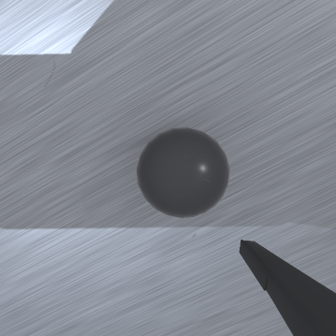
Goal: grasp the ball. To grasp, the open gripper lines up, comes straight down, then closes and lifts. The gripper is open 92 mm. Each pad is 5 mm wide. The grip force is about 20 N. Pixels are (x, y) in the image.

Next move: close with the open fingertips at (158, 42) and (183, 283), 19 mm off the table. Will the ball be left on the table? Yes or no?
No
